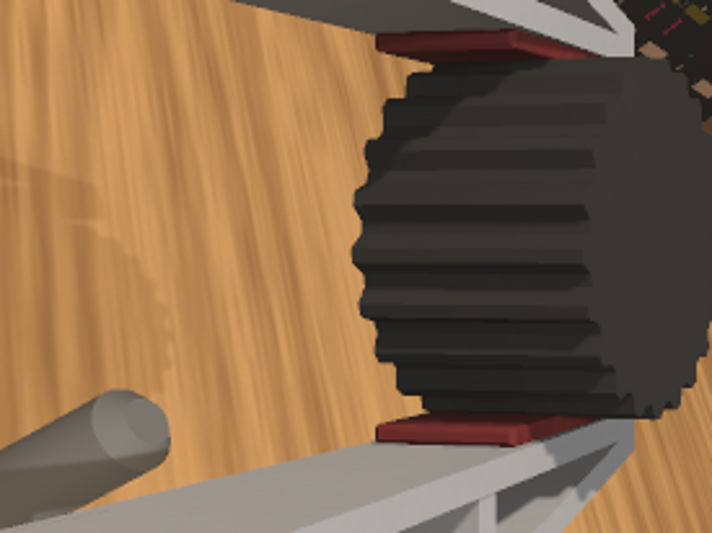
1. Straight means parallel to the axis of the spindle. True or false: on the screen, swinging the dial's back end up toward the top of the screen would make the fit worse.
False

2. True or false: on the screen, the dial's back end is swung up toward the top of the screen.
False

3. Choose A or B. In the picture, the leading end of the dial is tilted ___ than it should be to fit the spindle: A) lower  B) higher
B

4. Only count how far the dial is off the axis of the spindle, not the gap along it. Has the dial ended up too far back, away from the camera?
No
